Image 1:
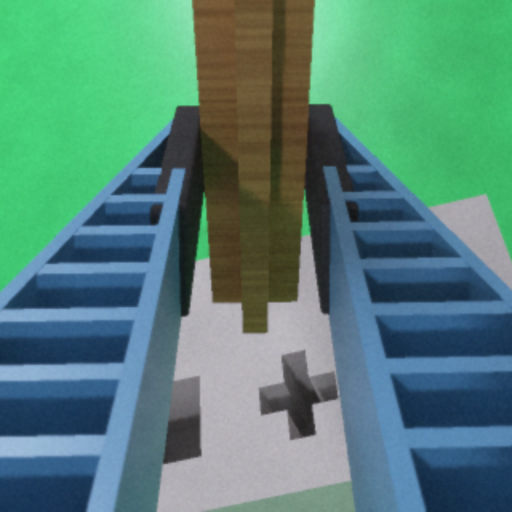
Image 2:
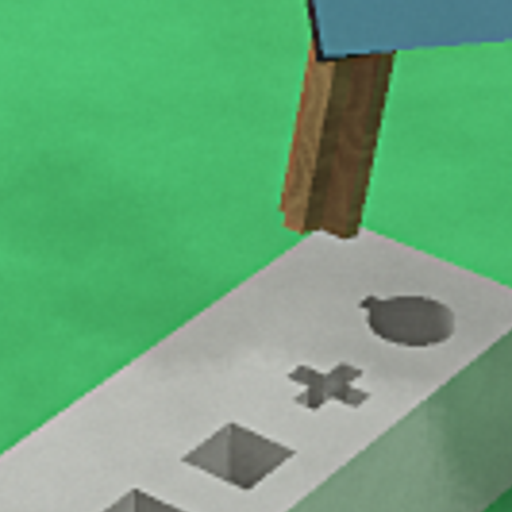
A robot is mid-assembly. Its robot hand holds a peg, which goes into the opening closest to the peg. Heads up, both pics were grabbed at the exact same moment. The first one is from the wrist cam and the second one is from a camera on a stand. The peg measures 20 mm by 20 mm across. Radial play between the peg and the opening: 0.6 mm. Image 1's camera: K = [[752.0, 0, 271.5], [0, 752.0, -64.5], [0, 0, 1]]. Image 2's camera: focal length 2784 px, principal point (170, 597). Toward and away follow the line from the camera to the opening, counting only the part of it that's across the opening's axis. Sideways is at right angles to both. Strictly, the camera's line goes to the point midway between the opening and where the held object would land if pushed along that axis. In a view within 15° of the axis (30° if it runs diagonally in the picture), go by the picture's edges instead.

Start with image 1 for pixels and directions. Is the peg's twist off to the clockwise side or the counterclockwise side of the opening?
clockwise
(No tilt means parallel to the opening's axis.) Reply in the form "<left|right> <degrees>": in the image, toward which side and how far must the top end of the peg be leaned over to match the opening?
left 13
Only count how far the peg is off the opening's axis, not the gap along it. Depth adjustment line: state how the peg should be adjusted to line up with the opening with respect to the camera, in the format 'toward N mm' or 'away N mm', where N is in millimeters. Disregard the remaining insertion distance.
toward 5.1 mm
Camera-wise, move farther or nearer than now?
Nearer
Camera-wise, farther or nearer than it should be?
Farther
